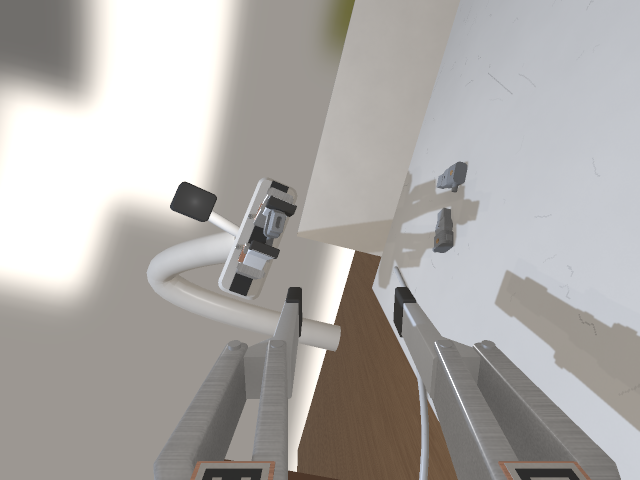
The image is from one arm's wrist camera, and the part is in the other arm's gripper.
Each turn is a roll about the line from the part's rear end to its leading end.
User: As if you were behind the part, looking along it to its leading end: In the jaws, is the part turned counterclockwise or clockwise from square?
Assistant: Clockwise
